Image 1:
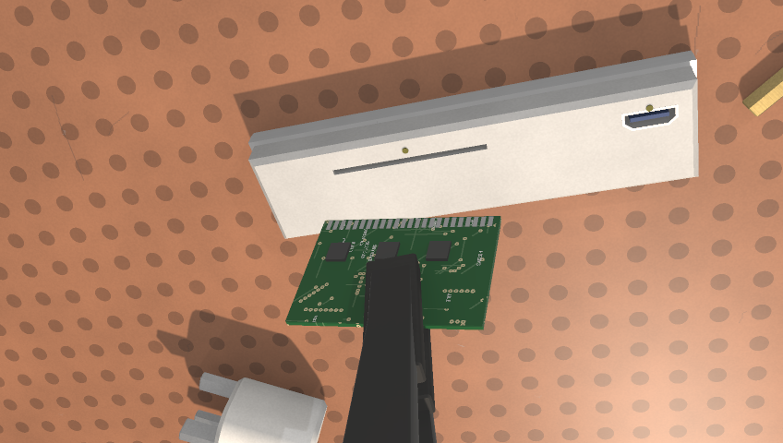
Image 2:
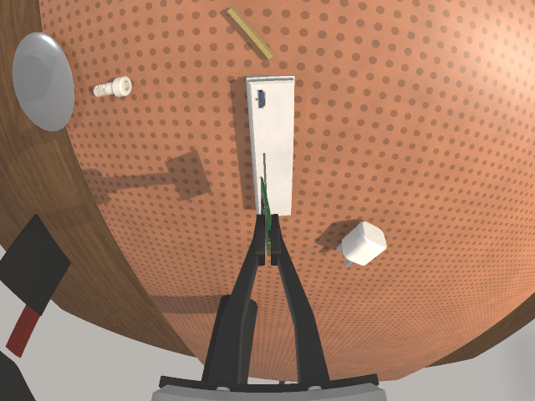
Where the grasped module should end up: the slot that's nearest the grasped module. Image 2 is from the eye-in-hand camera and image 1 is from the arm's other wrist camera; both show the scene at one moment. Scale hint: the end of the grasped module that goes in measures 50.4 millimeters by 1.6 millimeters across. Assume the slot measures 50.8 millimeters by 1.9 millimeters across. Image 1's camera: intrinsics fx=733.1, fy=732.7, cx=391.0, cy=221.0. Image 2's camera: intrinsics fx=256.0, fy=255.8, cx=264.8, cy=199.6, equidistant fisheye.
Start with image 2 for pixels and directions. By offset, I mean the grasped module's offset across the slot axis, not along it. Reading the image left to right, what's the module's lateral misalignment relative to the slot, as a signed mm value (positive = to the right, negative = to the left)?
-4.7 mm
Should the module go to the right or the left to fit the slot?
It should go to the right.
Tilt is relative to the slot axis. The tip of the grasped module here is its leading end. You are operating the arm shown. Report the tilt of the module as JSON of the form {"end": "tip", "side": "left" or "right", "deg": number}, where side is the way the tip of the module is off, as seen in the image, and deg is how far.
{"end": "tip", "side": "left", "deg": 4}
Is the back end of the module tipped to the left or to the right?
right
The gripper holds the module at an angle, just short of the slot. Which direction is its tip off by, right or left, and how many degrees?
Left, 4 degrees
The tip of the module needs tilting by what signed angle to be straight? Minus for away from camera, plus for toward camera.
-9°
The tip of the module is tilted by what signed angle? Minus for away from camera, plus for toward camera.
+9°
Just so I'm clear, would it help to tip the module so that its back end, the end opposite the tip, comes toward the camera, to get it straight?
Yes
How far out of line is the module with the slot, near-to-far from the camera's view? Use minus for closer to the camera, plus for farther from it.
-4.8 mm
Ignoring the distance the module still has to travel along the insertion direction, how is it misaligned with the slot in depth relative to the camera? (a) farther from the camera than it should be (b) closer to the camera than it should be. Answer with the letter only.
b
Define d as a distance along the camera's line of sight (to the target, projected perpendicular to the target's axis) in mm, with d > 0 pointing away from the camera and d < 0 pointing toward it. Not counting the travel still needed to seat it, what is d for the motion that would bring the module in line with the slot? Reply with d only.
4.8
